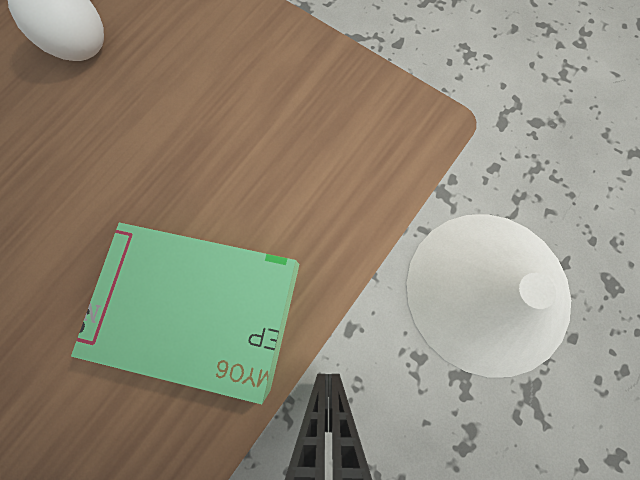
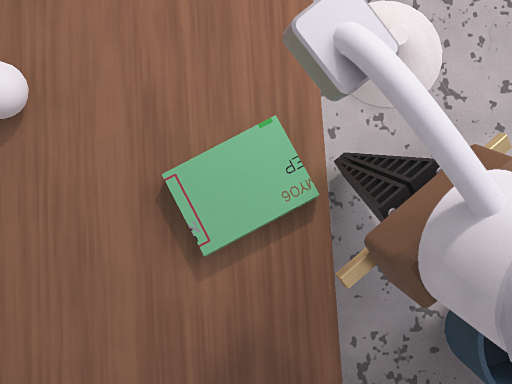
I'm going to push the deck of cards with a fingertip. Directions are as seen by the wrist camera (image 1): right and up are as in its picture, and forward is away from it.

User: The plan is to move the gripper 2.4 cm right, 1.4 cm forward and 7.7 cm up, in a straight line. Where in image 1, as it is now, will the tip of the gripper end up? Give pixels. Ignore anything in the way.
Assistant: (375, 211)

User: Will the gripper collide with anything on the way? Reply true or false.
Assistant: false

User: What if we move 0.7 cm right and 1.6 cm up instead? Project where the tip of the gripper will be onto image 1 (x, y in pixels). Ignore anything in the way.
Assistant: (345, 349)
